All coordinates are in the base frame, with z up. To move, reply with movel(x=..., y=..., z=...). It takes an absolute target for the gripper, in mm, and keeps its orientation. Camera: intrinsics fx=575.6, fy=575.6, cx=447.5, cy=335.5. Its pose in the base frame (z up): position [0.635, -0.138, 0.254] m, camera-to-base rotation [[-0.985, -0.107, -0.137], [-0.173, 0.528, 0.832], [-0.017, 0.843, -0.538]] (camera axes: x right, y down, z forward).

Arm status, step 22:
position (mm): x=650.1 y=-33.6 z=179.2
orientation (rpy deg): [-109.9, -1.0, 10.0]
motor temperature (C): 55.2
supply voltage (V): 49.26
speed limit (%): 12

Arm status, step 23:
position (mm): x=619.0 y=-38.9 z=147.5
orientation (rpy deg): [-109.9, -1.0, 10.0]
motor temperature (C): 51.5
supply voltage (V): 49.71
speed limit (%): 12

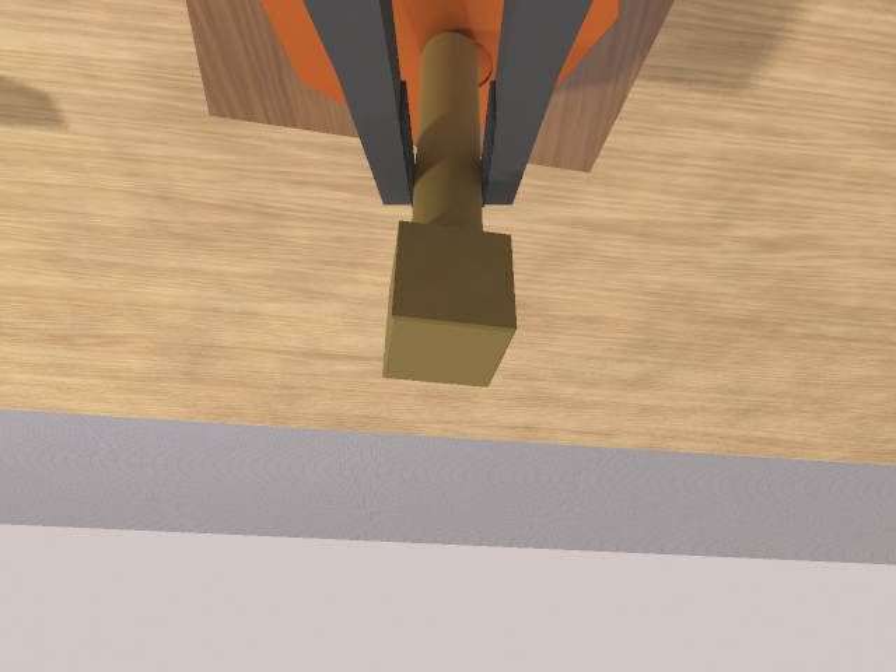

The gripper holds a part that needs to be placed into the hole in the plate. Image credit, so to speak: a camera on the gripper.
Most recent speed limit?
12%
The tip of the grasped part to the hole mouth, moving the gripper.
movel(x=614.2, y=-35.8, z=144.8)
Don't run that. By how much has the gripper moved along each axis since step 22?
x=-31.1 y=-5.3 z=-31.7
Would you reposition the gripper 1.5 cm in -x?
movel(x=604.0, y=-38.9, z=147.5)
